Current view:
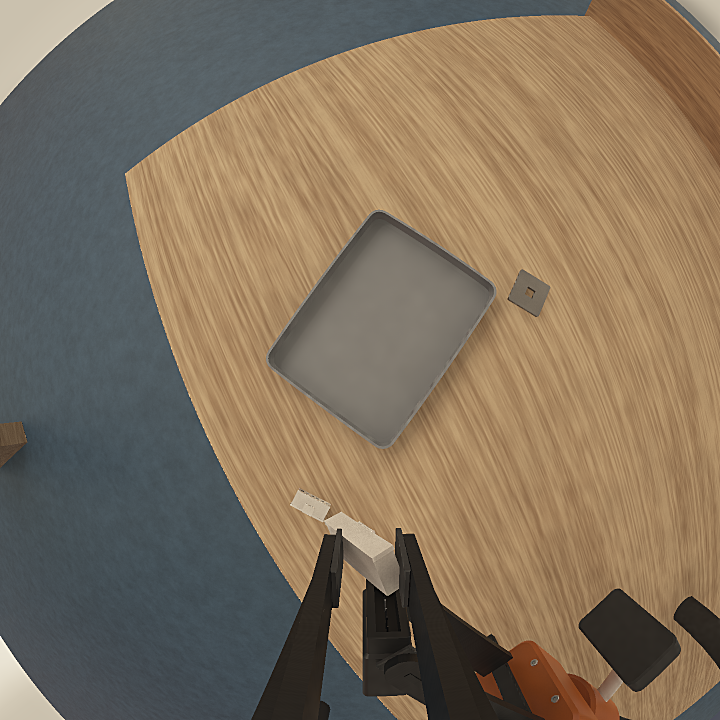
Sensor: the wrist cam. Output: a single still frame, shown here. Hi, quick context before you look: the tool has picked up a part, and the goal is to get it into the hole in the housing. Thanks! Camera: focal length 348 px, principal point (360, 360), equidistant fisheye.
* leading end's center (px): (370, 570)
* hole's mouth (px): (385, 601)
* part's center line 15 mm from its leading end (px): (358, 543)
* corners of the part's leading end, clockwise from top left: (340, 556), (356, 547), (405, 584), (387, 596)
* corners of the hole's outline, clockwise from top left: (373, 577), (393, 576), (401, 631), (376, 632)
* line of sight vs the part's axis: 52°
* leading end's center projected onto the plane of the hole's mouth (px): (369, 597)
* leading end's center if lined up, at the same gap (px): (386, 574)
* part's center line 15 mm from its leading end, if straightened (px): (370, 539)
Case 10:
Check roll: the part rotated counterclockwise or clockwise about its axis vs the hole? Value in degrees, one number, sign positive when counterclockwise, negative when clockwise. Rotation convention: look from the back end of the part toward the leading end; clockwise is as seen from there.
30
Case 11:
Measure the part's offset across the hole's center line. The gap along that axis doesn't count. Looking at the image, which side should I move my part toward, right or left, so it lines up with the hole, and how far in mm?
Right, 6.8 mm
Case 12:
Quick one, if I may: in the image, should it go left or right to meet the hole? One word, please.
right
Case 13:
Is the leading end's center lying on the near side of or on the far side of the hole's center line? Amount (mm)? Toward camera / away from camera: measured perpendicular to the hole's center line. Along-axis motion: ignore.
far side, 3.2 mm
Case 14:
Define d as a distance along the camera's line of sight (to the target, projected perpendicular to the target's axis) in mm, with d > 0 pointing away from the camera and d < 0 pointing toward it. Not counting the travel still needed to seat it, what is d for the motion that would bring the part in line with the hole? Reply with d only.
-3.2
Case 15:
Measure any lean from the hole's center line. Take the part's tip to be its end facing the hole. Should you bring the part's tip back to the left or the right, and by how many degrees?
The left, 17°
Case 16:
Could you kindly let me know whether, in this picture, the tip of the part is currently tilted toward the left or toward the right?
The tip is tilted toward the right.
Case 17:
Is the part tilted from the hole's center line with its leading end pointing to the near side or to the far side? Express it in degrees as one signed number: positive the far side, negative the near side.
7
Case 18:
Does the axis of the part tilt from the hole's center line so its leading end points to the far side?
yes
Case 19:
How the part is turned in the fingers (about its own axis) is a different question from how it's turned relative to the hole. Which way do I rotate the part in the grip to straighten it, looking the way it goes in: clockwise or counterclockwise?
clockwise
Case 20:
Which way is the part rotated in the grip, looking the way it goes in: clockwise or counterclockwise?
counterclockwise
